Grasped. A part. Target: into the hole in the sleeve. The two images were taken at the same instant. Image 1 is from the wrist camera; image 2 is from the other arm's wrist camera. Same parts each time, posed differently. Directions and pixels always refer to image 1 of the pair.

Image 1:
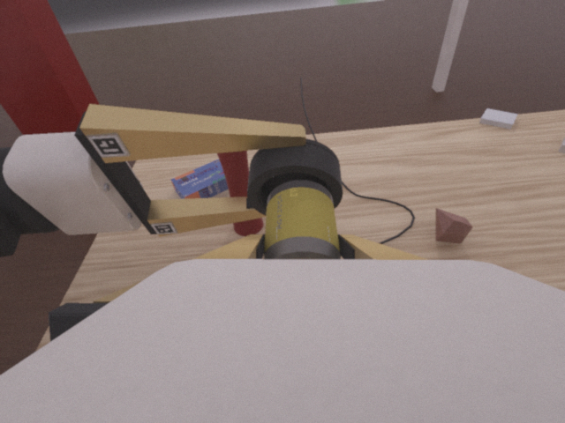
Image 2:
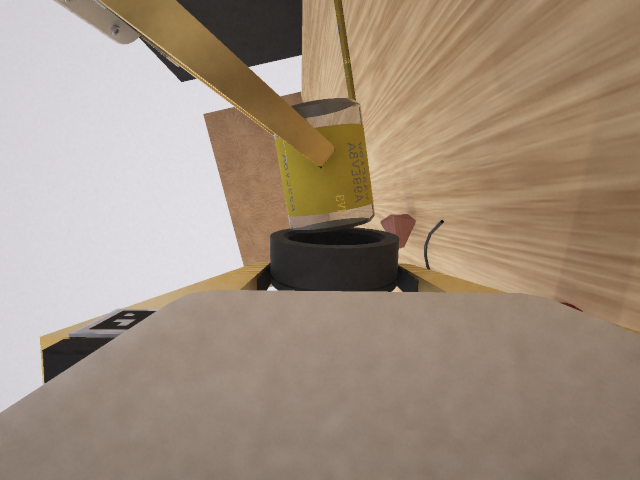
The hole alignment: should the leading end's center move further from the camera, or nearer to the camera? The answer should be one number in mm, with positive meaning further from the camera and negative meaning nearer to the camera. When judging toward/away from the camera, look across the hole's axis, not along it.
+0.5

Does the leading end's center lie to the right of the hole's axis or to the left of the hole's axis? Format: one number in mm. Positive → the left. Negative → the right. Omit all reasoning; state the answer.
-3.3
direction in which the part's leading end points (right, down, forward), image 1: [0.01, -0.74, 0.68]
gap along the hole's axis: 4.7 mm

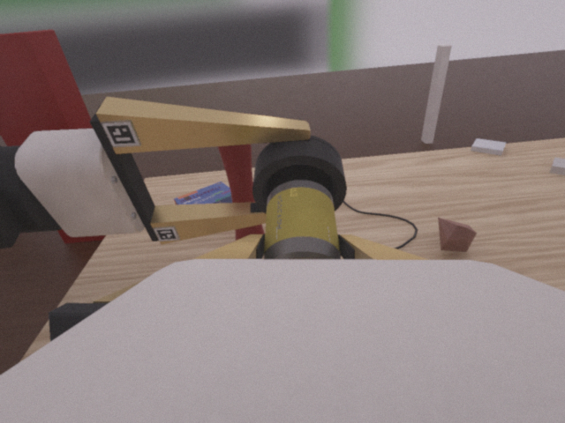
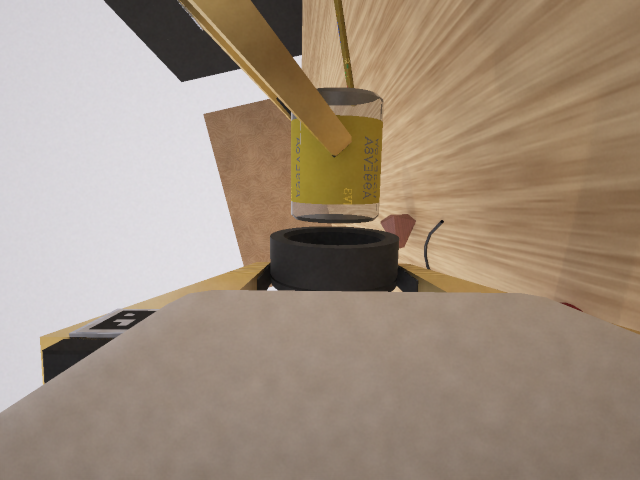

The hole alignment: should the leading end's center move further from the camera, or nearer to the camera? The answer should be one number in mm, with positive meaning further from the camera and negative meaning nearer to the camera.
0.0

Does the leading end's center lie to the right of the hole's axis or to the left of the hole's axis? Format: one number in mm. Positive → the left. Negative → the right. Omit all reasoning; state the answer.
0.0
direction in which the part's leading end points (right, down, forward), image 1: [0.01, -0.74, 0.68]
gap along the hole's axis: 8.6 mm

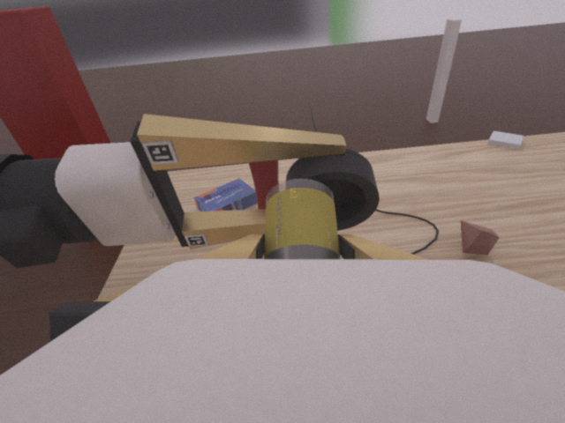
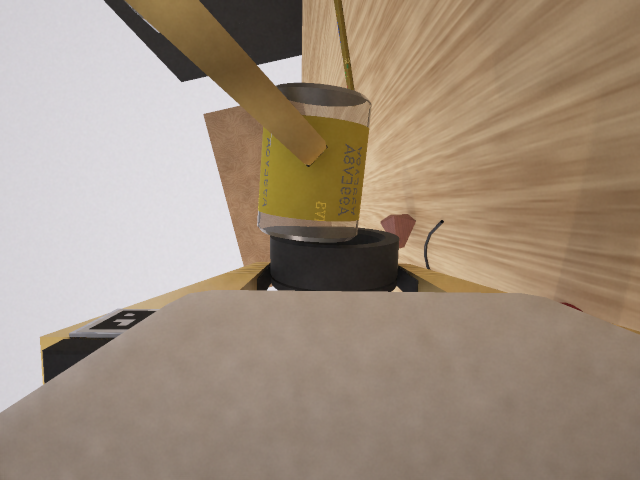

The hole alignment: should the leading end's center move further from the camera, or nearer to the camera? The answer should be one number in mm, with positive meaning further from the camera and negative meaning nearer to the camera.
+15.6

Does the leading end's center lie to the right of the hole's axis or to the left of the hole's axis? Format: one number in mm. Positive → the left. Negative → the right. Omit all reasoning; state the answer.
+20.8
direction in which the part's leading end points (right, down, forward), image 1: [0.00, -0.83, 0.56]
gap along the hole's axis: 4.6 mm

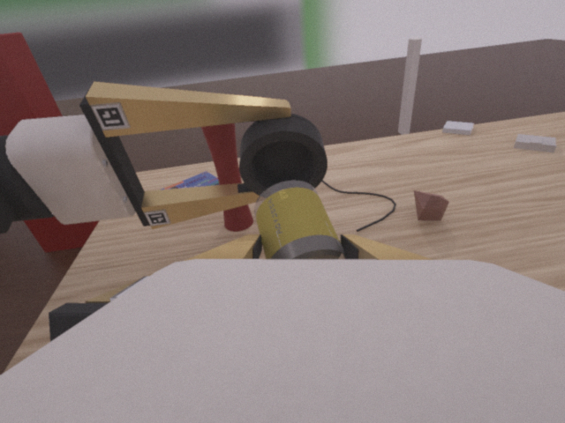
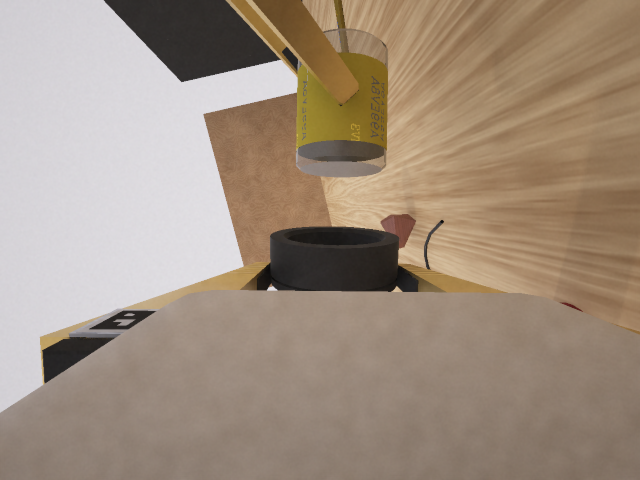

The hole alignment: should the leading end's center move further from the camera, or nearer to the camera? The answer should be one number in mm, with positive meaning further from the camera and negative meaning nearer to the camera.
-2.4

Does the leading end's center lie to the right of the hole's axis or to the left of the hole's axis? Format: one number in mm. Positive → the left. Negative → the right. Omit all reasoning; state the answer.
+1.0
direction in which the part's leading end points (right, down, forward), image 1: [-0.24, -0.72, 0.65]
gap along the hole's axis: 31.9 mm

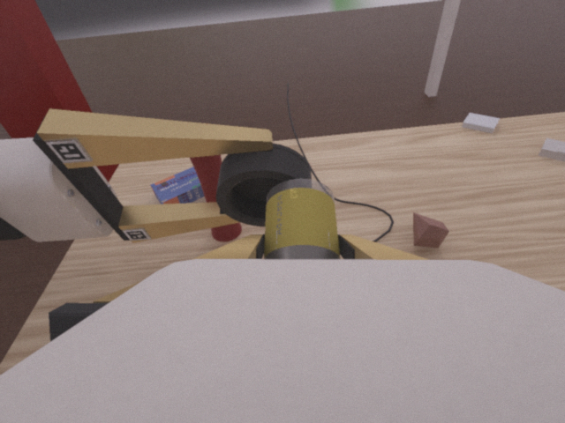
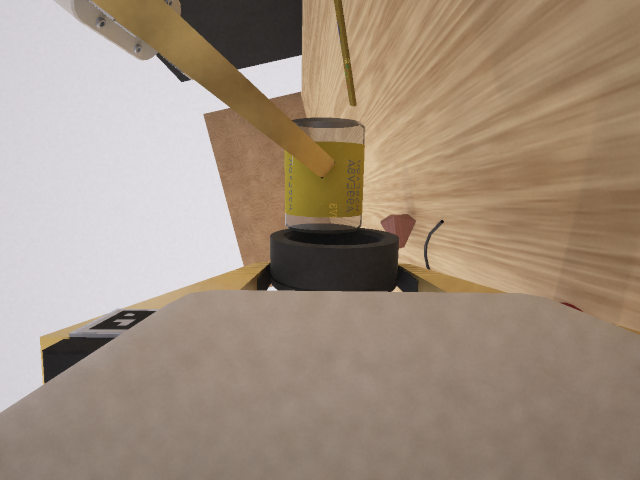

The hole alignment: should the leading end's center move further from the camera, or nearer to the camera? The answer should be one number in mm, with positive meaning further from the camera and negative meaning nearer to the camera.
+5.7

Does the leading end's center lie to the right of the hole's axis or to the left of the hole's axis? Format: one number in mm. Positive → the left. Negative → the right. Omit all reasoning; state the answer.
-23.1
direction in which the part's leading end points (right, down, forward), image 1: [0.01, -0.83, 0.55]
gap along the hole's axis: 0.2 mm
